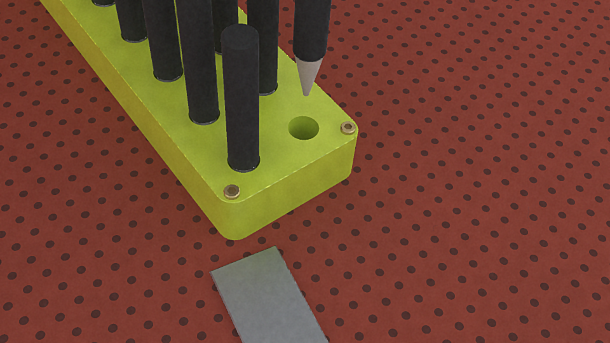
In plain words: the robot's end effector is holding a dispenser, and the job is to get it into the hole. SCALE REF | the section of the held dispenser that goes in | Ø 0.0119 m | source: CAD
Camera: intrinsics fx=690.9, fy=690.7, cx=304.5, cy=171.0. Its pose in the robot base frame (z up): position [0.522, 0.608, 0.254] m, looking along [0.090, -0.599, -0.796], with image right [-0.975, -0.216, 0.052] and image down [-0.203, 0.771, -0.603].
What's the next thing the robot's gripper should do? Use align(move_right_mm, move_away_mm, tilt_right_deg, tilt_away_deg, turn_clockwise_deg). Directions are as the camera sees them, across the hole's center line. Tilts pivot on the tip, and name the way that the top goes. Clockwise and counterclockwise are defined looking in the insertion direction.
align(0.0, -0.1, 0, 0, 0)

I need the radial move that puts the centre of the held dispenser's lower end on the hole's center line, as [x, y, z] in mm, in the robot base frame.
[0.0, 0.1, 0.0]

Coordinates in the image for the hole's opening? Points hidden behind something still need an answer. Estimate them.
(303, 127)

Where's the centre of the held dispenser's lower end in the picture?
(306, 94)

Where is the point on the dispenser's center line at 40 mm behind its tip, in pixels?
(311, 17)

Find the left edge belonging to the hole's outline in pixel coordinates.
(287, 126)

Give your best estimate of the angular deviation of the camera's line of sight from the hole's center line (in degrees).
40.9 degrees

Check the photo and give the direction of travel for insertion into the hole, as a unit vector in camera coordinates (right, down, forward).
[-0.05, 0.60, 0.80]

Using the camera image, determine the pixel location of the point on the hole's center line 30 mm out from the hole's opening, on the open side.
(307, 78)

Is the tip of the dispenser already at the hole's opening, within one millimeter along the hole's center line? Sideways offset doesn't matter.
no

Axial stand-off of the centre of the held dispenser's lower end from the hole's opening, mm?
20.9 mm

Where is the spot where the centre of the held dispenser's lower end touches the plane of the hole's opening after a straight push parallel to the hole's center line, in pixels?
(303, 127)

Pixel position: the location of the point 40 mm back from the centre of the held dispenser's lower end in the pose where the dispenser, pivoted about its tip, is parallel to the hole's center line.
(311, 17)
